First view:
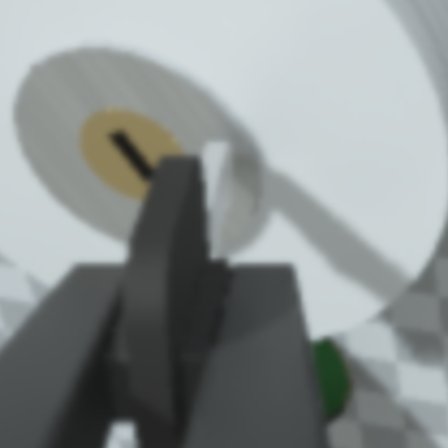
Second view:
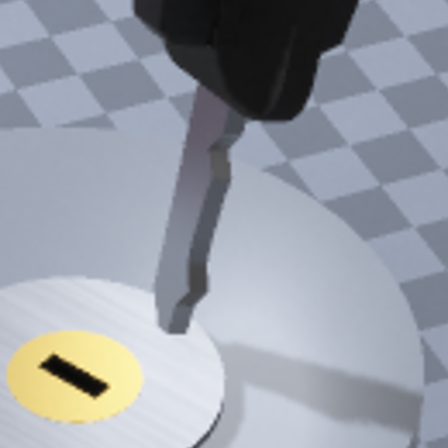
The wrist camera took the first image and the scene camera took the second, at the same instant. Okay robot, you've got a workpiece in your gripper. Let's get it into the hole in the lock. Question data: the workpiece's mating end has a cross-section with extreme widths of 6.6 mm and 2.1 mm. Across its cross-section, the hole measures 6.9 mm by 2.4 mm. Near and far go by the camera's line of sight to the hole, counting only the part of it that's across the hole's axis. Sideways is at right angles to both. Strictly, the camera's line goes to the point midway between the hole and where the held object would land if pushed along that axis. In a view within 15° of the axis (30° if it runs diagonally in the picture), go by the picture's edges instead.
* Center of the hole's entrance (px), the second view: [74, 376]
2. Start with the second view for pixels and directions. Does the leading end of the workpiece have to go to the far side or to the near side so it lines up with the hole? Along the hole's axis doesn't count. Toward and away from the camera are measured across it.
Near side
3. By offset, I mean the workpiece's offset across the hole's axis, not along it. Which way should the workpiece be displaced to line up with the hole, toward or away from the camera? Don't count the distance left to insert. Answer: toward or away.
toward
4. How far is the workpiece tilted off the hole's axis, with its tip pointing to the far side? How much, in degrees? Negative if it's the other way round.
-22
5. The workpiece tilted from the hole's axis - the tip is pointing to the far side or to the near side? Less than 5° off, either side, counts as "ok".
Near side
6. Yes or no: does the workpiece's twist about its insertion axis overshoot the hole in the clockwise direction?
Yes
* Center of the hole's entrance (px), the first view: [134, 156]
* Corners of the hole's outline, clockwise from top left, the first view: [106, 134], [122, 128], [161, 177], [145, 182]
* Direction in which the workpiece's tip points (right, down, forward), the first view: [0.00, -0.42, 0.91]
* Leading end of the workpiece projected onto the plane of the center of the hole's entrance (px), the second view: [171, 335]
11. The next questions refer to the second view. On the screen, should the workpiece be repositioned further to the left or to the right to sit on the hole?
It should be repositioned further to the left.
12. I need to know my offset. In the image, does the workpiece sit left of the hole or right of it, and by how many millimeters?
Right of it, 8.8 mm
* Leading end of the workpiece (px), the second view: [172, 329]
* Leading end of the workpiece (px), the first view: [222, 160]
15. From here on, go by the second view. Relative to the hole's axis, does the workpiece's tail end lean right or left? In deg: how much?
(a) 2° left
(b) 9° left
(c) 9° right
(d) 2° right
c
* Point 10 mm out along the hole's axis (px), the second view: [78, 294]
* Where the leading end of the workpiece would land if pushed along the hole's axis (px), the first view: [225, 155]
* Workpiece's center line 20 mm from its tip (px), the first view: [199, 246]
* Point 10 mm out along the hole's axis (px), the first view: [93, 217]
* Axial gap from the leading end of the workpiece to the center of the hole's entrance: 0.7 mm
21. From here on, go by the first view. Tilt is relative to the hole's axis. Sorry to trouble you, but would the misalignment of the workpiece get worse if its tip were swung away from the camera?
Yes
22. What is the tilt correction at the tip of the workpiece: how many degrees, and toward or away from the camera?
23° toward the camera
